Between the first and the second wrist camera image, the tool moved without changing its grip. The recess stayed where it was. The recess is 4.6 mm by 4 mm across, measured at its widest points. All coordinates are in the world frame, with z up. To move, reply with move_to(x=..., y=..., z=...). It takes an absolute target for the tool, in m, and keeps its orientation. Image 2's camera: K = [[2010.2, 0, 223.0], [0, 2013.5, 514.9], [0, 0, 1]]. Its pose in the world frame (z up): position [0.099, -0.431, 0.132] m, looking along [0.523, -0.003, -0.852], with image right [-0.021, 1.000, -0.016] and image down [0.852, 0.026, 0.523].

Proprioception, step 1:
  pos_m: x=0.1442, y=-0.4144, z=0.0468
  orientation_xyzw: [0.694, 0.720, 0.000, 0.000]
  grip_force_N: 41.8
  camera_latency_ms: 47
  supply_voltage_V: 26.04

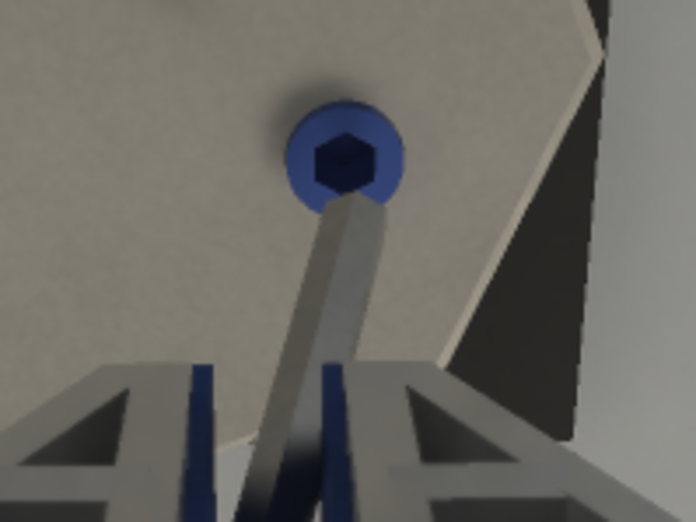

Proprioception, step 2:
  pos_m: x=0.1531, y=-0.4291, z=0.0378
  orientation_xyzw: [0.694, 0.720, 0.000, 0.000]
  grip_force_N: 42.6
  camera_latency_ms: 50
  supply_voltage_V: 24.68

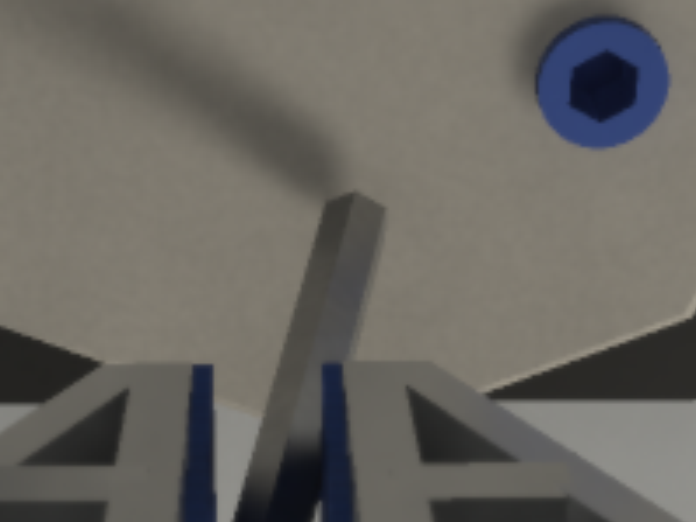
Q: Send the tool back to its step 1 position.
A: move_to(x=0.1442, y=-0.4144, z=0.0468)
